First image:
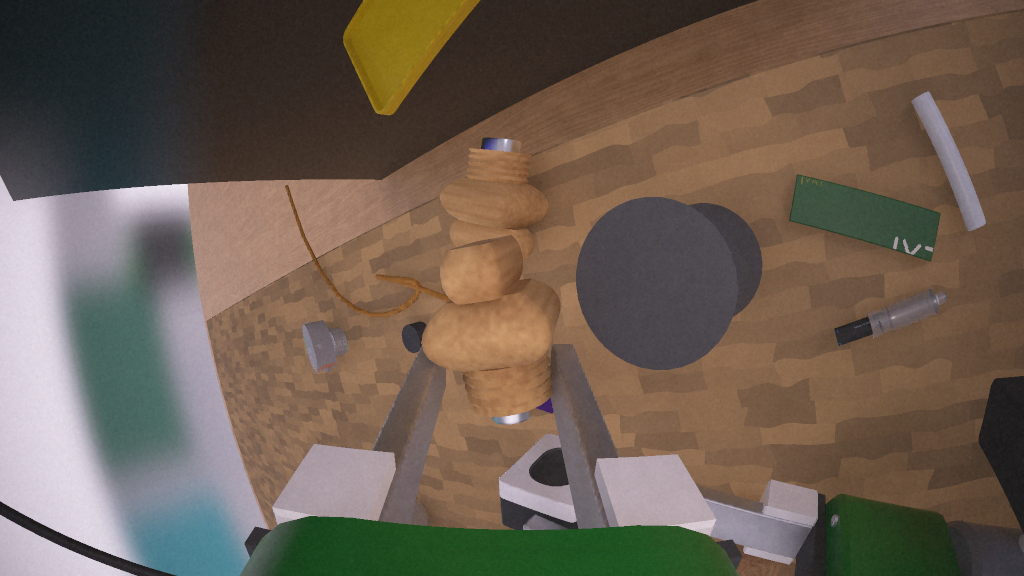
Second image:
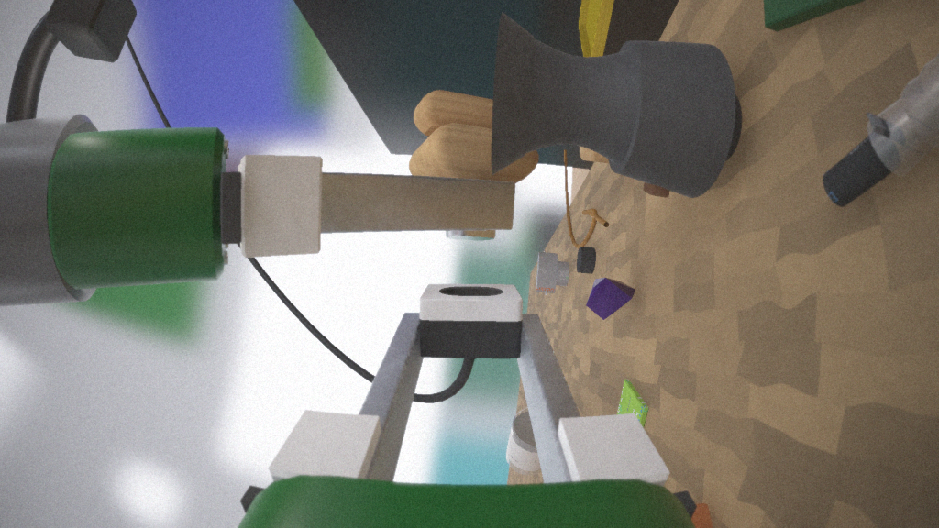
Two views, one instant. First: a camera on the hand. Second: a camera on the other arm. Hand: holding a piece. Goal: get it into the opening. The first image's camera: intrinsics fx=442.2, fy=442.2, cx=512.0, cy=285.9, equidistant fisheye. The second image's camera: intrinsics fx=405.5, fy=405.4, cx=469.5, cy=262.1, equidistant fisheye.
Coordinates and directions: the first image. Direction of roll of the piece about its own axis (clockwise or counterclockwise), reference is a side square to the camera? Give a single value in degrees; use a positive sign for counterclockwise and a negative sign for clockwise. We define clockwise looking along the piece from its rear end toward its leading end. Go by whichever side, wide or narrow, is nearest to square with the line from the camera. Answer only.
-14

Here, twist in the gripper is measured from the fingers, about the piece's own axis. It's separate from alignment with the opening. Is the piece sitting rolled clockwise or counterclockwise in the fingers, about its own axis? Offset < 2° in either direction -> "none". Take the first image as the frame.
clockwise

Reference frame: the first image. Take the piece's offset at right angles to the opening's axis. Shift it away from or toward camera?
Toward

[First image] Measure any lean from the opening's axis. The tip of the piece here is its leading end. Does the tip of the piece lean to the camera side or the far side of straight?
It leans to the camera side, by 5°.

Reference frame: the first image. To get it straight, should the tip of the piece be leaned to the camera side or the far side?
Lean it 5° to the far side.

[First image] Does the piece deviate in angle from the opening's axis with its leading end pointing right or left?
right

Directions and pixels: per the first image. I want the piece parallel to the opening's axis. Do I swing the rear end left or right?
right

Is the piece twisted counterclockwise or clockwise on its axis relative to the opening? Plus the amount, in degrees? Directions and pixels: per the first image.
counterclockwise, 23°
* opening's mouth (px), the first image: (559, 465)
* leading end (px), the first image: (515, 411)
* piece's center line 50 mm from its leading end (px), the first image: (491, 289)
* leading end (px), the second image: (470, 238)
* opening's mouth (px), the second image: (471, 291)
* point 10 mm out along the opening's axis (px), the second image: (471, 267)
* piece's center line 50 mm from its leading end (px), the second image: (471, 136)
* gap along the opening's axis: 20.9 mm
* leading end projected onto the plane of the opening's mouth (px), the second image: (469, 282)
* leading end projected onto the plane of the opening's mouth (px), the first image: (517, 453)
